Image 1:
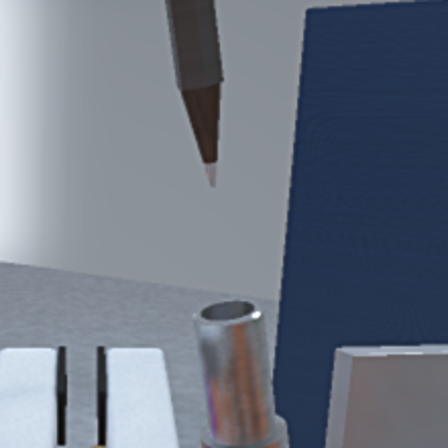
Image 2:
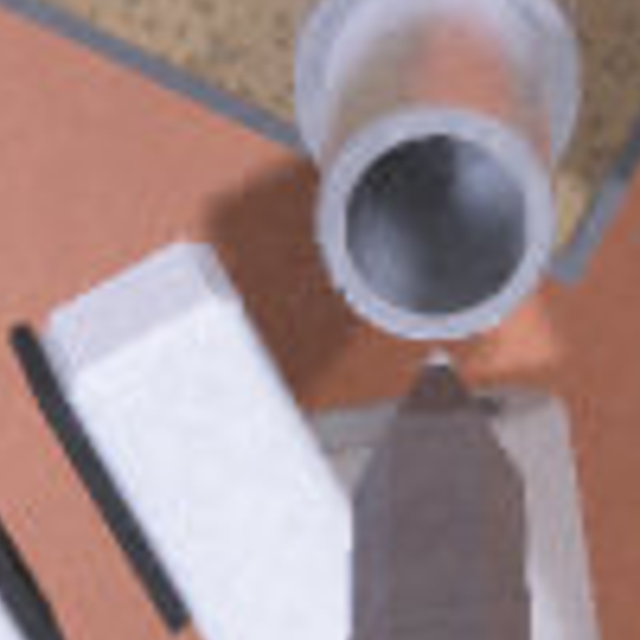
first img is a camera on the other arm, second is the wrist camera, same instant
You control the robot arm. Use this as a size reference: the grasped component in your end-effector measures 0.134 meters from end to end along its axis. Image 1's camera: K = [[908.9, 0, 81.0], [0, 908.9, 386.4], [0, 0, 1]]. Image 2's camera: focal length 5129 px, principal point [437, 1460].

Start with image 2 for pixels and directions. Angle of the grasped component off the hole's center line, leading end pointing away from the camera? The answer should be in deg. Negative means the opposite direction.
0
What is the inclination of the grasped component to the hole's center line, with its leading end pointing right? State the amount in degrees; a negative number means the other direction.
0
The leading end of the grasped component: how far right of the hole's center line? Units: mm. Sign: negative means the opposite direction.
0.1
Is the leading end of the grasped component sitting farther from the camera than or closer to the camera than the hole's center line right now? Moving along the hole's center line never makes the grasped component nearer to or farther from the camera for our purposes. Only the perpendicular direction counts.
closer
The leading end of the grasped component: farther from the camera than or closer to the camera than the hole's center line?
closer
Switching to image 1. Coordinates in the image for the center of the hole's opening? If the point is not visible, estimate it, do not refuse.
[227, 310]
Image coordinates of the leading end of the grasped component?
[213, 186]
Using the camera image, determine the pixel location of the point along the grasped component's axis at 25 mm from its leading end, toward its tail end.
[195, 49]
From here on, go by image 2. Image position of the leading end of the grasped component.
[438, 357]
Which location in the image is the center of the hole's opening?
[436, 226]
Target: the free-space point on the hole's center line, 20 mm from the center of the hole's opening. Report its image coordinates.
[436, 343]
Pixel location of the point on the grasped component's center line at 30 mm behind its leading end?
[439, 566]
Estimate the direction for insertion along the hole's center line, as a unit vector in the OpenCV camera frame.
[0.00, -0.53, 0.85]
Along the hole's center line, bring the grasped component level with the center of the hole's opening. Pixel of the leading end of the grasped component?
[438, 211]
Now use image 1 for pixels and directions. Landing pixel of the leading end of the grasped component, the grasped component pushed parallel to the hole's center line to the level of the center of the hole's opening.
[229, 308]
